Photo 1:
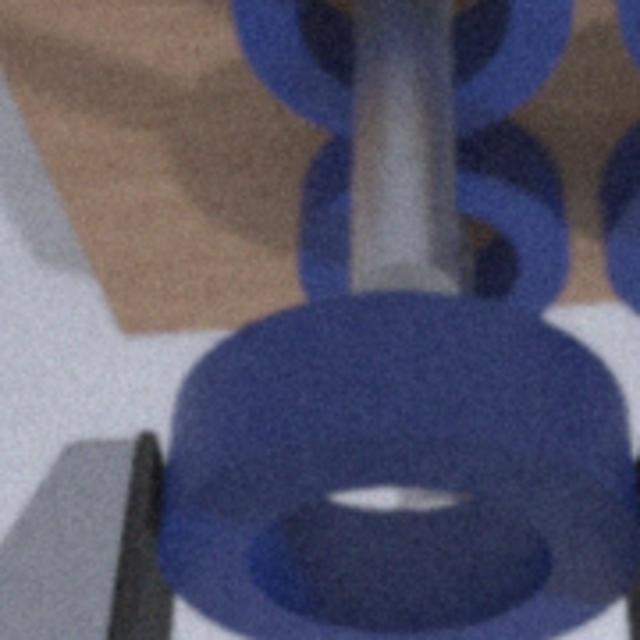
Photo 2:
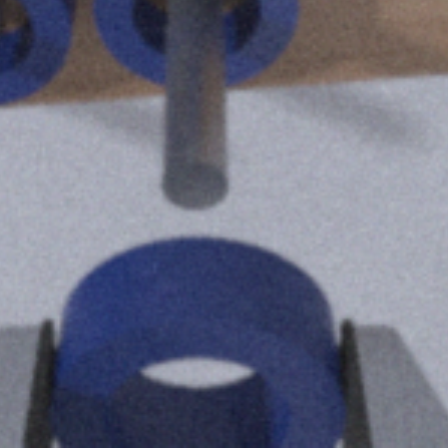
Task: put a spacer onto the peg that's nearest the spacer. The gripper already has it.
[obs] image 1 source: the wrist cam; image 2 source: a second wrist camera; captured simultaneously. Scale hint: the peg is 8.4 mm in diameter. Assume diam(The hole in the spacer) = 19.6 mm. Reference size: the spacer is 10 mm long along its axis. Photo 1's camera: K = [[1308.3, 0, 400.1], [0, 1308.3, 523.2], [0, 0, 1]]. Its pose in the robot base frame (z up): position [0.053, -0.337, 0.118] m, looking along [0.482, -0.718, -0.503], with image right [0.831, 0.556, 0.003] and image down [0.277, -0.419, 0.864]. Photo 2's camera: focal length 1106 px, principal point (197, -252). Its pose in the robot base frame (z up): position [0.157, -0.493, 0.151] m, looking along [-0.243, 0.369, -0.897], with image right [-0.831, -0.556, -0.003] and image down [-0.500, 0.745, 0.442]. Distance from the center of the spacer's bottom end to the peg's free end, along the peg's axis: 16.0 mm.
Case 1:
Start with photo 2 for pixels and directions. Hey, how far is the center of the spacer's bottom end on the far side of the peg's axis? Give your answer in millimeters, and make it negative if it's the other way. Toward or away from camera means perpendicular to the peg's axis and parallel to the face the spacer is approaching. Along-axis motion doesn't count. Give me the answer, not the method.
4.8

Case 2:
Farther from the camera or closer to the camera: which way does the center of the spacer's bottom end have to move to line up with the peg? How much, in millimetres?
Closer, 4.8 mm

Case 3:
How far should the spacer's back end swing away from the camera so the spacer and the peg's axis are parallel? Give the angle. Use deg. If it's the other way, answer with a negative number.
0
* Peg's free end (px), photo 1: (404, 298)
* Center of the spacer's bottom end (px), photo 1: (400, 435)
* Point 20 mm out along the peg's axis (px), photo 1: (405, 521)
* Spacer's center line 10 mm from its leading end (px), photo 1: (400, 564)
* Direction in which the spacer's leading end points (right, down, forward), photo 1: [0.00, -0.86, 0.50]
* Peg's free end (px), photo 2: (194, 186)
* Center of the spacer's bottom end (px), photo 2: (197, 330)
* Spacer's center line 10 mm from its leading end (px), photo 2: (197, 417)
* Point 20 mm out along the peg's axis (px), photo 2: (193, 334)
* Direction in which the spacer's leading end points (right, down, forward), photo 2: [0.00, -0.44, 0.90]
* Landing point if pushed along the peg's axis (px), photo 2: (197, 214)
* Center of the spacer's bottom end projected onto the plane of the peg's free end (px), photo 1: (399, 256)
